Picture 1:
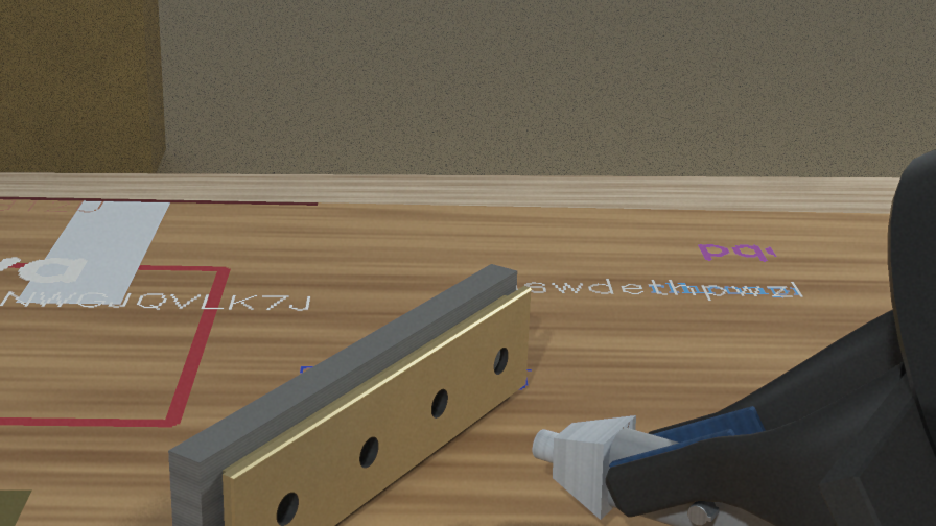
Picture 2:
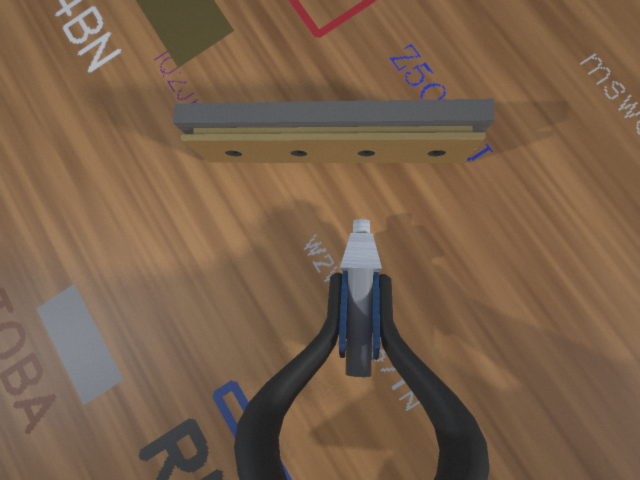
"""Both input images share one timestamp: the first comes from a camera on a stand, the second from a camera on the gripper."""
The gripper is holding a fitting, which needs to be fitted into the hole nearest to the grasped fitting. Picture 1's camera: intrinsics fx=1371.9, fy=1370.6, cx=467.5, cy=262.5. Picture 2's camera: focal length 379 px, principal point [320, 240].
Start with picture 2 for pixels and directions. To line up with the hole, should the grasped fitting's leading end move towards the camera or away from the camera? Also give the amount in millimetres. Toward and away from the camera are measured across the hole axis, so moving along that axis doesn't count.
towards, 1 mm

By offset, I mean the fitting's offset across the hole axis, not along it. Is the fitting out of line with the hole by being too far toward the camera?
No

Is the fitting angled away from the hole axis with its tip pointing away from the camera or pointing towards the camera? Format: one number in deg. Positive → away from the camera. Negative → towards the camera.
+2

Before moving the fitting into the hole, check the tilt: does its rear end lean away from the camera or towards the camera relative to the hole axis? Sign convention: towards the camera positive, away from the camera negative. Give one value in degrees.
+2
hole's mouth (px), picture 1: [439, 403]
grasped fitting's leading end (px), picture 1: [539, 443]
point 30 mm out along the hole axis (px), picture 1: [561, 444]
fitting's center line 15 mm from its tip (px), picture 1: [604, 463]
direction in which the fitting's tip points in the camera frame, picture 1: [-0.84, -0.19, 0.50]
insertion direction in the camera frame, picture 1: [-0.84, -0.23, 0.49]
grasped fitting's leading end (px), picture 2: [361, 220]
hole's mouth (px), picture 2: [366, 153]
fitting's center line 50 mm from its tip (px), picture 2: [358, 360]
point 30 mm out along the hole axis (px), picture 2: [364, 232]
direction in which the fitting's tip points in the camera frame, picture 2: [0.04, -0.99, 0.15]
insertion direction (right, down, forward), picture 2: [0.03, -0.99, 0.11]
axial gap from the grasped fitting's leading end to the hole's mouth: 26 mm
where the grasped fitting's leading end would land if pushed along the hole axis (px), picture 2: [363, 154]
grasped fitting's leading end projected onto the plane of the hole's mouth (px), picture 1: [436, 409]

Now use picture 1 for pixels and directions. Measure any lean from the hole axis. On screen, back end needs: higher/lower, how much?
Lower, 2°

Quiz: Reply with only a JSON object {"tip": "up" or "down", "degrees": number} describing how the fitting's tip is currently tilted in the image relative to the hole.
{"tip": "down", "degrees": 2}

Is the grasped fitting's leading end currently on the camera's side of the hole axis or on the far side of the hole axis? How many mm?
camera's side, 1 mm
